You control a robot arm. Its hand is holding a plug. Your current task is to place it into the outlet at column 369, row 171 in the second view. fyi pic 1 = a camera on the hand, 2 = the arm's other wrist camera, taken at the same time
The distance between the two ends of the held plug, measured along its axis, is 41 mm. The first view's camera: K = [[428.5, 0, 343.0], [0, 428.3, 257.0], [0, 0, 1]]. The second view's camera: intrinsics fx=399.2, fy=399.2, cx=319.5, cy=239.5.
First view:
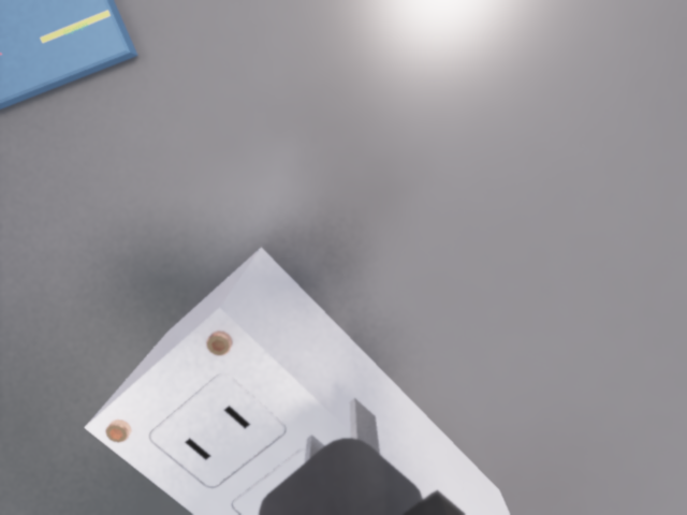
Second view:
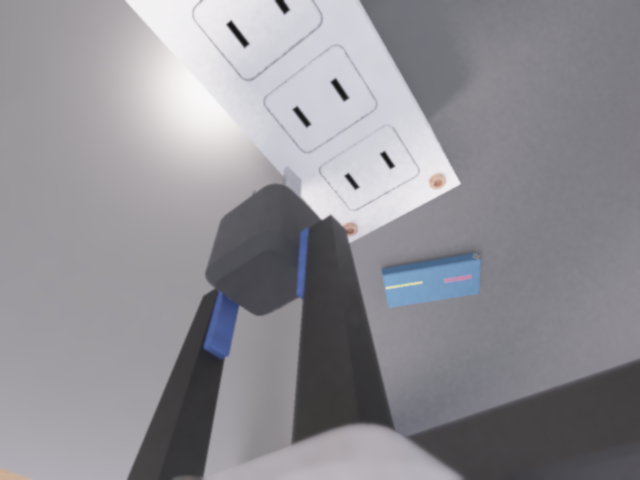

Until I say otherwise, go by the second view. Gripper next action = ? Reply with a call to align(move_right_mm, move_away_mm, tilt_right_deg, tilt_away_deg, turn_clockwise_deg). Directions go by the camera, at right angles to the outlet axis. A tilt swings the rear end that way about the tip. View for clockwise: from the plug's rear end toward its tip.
align(28.2, -1.1, 0, 0, 3)
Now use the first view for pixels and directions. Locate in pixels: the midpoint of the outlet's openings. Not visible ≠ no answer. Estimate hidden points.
(217, 433)
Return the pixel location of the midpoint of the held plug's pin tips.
(341, 426)
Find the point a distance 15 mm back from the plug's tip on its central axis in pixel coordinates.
(340, 481)
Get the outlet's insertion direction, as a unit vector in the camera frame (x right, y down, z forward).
[-0.01, -0.28, 0.96]
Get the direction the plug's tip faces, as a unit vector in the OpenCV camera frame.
[0.00, -0.28, 0.96]
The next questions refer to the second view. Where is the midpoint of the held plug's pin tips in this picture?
(277, 185)
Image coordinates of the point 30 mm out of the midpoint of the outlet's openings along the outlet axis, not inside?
(382, 232)
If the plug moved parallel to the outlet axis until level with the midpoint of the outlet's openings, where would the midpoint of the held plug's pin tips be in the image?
(278, 177)
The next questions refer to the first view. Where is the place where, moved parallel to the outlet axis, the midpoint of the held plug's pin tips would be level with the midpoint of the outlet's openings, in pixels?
(341, 413)
